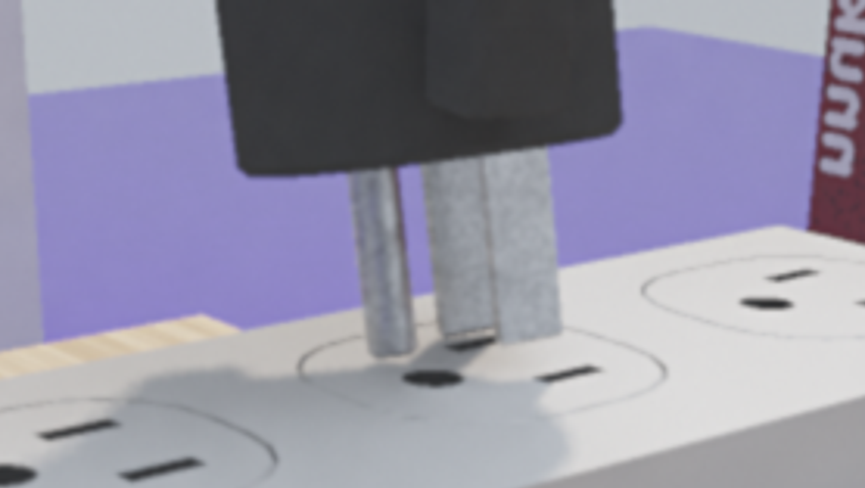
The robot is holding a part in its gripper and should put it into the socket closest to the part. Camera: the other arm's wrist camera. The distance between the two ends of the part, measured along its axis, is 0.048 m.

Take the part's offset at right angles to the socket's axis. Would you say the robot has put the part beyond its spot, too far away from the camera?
Yes
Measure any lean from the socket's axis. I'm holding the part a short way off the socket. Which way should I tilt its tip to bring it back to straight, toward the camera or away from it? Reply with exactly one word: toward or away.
away
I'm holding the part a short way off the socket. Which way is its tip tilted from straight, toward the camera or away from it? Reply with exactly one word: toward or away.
toward
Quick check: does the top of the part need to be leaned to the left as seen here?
No.
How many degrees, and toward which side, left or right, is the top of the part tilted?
7.5 degrees, left
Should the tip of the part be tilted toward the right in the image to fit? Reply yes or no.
no
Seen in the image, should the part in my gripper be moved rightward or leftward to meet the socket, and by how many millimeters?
Rightward, 3.0 mm
